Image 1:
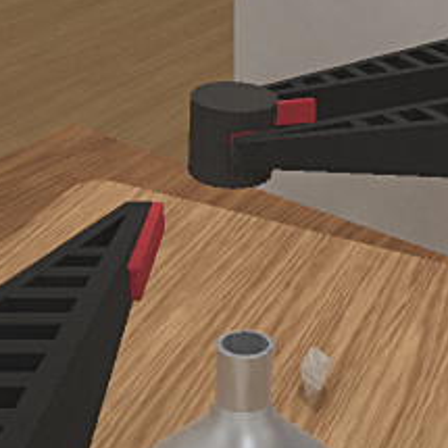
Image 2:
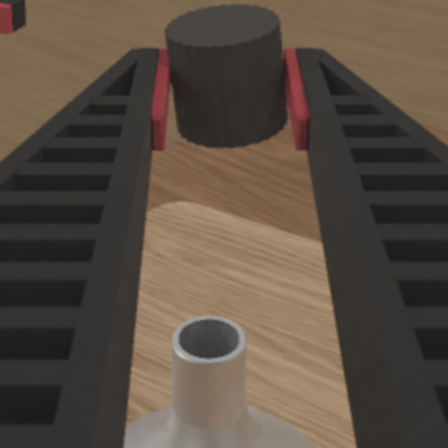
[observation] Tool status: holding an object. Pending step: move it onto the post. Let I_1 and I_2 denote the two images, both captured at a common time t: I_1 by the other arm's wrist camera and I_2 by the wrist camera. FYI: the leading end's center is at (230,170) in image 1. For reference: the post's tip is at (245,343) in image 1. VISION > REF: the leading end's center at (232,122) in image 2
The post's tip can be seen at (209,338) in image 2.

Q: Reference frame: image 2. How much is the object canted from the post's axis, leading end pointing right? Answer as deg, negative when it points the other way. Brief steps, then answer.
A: Leading end at (232,122)
10 mm back along its center line: (226,70)
If it were straight, that would be at (232,70)
The difference has a component of 5.9 px left
At about 5.8 px/mm, that's 5.9 / 5.8 = 1.0 mm
Its back end leans asin(1.0 / 10) = 6° that way, so its leading end points right
So: 6
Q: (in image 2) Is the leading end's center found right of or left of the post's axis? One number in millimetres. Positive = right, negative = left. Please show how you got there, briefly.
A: Leading end at (232,122), post at (209,338)
Gap along the axis ≈ 43.9 mm
Pushed straight on, it lands at (230,326)
Its miss has a component of 21.6 px right
Scale that way ≈ 5.24 px/mm
Offset = 21.6 / 5.24 = 4.1 mm
So: 4.1
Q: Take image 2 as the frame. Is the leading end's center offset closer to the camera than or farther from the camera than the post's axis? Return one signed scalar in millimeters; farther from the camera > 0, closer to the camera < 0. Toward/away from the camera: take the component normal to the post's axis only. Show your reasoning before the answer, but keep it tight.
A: Image 2: leading end at (232,122), post at (209,338)
Image 1: leading end at (230,170), post at (245,343)
Let g be the gap along the axis, d the offset away from image 2's camera, and s the offset to the right in image 2
s ≈ 4.1 mm
In image 2 it looks 36.6 mm out along the axis: 0.78 g + 0.62 d - 0.01 s = 36.6
In image 1 it looks -4.7 mm across the axis (right is positive): -0.94 d - 0.33 s = -4.7
Solving: g = 44.1 mm, d = 3.6 mm
So: 3.6
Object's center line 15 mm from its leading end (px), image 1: (233,110)
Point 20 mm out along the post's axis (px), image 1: (247,269)
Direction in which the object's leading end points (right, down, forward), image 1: [-0.08, 0.89, 0.44]
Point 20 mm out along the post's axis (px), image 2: (208,248)
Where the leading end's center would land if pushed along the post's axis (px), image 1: (226,337)
